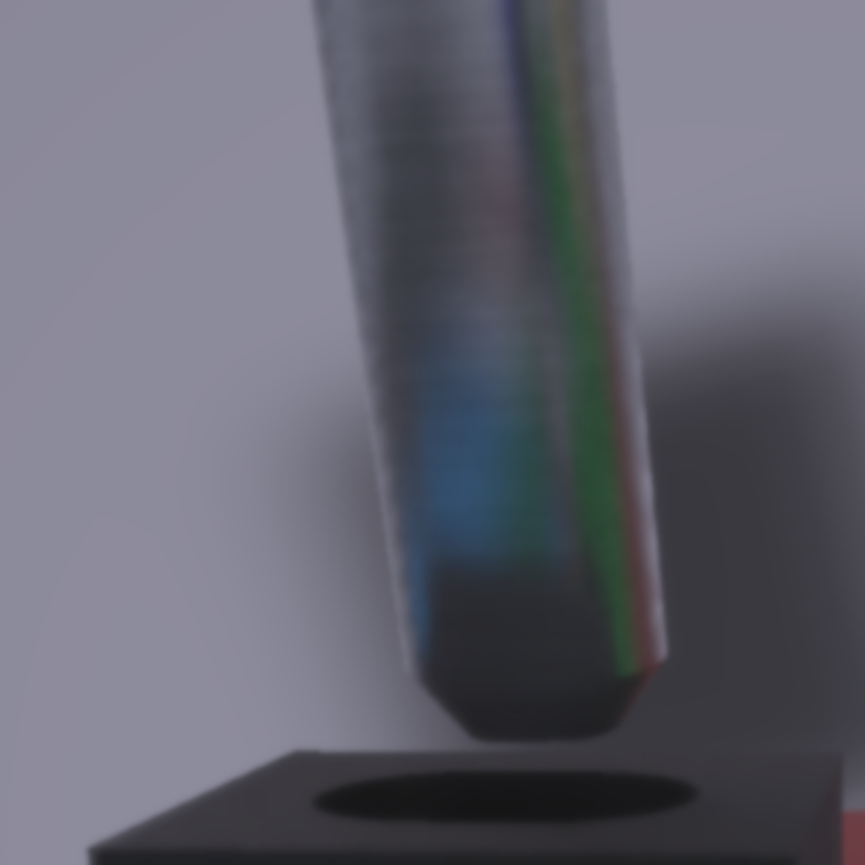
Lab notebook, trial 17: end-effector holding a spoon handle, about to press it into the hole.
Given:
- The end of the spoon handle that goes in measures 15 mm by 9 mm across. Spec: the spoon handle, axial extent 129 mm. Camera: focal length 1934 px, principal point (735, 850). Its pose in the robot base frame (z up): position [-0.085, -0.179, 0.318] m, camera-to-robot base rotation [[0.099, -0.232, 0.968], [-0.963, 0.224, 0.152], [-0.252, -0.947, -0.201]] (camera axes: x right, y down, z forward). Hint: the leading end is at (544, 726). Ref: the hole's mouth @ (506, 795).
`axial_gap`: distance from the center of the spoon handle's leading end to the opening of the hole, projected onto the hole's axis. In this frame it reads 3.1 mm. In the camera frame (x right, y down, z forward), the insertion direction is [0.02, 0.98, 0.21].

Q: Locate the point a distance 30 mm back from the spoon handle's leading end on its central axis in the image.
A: (478, 175)
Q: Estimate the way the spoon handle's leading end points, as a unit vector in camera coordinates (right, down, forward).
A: [0.07, 0.92, 0.38]
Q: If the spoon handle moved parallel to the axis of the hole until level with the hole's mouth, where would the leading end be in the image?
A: (546, 778)
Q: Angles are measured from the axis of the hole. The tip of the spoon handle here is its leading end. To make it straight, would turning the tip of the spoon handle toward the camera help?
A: Yes
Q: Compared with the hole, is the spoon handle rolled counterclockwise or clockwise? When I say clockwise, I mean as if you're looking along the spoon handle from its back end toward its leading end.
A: clockwise
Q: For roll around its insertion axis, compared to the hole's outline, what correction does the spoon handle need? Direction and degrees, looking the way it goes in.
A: Counterclockwise 2.7°
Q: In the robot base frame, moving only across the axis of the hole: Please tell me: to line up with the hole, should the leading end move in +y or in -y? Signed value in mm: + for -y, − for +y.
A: -1.2
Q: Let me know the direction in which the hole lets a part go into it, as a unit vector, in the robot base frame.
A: [-0.02, 0.23, -0.97]
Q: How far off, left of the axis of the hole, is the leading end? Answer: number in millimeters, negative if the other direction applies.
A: -2.2
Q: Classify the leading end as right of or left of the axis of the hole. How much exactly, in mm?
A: right, 2.2 mm
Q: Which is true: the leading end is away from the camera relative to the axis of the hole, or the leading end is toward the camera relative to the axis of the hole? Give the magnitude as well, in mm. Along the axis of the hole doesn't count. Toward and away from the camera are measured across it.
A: away, 4.7 mm
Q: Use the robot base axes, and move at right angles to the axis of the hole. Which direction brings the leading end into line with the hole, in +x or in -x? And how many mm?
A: -x, 5.1 mm
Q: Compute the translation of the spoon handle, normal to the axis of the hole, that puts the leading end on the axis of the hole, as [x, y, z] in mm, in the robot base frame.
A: [-5.1, 1.2, 0.4]
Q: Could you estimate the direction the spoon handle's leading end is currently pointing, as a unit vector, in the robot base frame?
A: [0.16, 0.19, -0.97]
